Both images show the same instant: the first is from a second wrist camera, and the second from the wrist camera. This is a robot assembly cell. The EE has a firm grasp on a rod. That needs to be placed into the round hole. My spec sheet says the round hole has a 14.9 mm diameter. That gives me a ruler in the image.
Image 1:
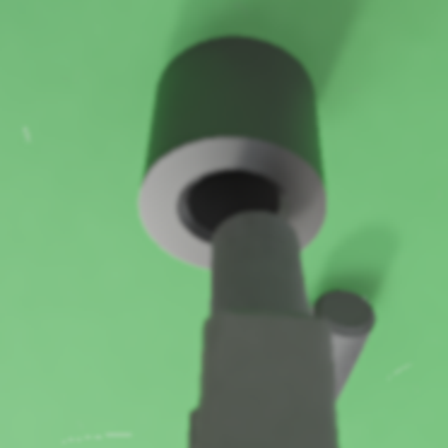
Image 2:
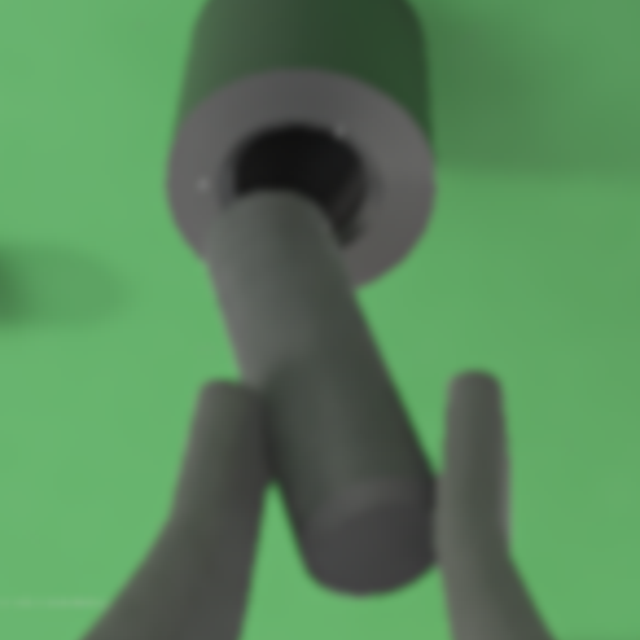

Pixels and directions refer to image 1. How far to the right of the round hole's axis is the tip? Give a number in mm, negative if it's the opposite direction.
+3.4
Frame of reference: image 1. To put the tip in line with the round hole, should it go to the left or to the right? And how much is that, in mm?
3.4 mm left
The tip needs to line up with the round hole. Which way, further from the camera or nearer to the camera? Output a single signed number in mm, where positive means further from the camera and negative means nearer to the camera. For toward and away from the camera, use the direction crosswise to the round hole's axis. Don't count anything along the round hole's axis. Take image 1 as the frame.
-4.7
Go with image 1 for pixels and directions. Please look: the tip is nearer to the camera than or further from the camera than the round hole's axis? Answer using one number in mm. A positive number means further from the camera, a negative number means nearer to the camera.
+4.7
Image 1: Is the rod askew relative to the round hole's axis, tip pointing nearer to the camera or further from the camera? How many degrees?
13.9 degrees further
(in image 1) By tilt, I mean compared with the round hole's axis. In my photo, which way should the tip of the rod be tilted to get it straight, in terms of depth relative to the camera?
Toward the camera
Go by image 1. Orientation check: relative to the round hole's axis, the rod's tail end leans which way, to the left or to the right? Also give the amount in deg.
1.1 degrees right
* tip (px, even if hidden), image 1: [255, 244]
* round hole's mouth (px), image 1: [233, 209]
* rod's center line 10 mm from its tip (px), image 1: [257, 278]
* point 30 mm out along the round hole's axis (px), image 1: [230, 357]
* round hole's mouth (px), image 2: [300, 190]
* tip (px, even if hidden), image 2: [264, 241]
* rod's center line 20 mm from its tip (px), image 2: [304, 349]
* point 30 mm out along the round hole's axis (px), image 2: [291, 368]
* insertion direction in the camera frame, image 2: [-0.13, -0.47, 0.87]
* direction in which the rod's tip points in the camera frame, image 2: [-0.36, -0.42, 0.83]
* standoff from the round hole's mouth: 3.2 mm
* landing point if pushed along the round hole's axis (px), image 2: [265, 224]
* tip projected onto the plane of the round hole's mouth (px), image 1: [255, 230]
